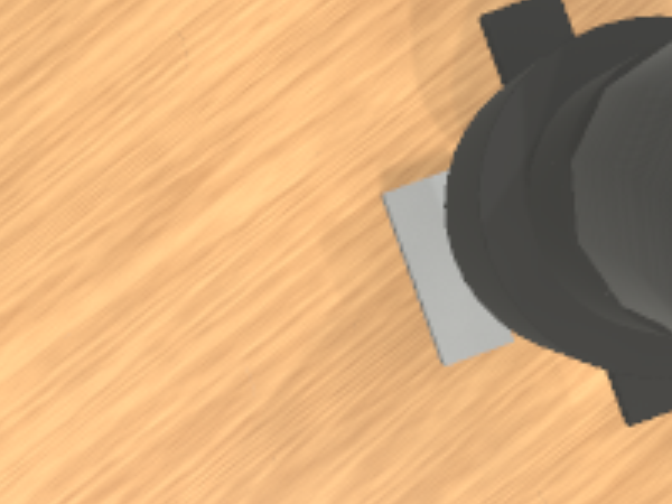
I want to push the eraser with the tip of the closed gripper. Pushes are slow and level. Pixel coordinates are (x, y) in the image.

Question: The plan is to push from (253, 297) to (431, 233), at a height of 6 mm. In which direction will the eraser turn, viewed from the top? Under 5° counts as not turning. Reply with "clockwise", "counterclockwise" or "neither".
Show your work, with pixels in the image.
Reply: In the image, it goes mostly right.
The center of mass is at (446, 267).
The push's line passes above the center of mass.
Pushing right, above the center of mass, turns it clockwise.
Answer: clockwise
